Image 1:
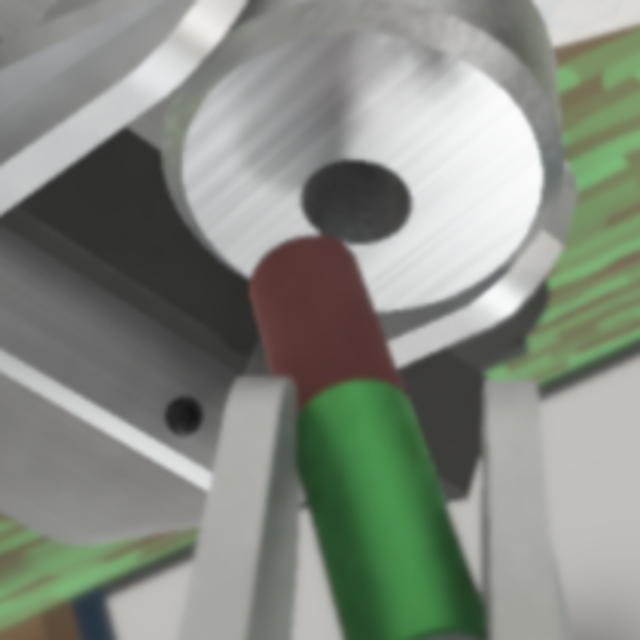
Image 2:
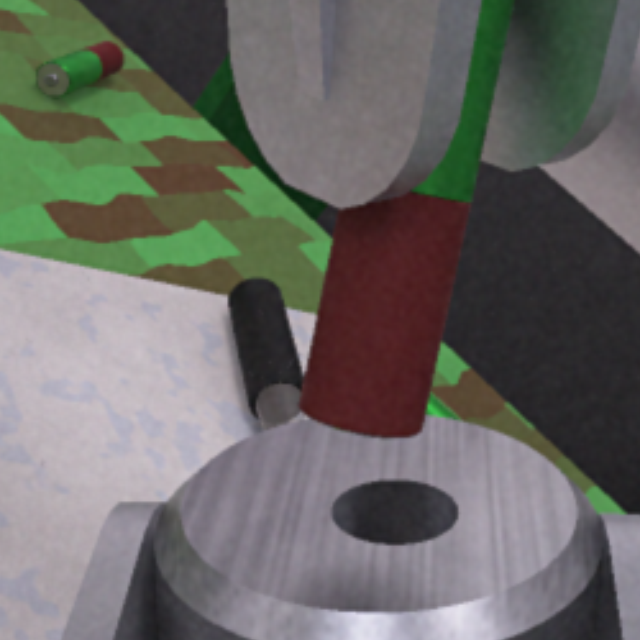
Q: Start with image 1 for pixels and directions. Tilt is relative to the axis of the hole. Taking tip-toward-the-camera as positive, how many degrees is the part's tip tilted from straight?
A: -4.5 degrees
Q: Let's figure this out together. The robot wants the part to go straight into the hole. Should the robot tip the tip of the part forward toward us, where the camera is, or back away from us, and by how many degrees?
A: Forward toward us, 4.5 degrees.
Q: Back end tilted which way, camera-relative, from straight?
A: Toward the camera.
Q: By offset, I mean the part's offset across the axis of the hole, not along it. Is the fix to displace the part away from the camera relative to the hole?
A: No
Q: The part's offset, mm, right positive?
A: -4.3 mm
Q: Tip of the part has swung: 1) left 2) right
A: 1
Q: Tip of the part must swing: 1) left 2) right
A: 2
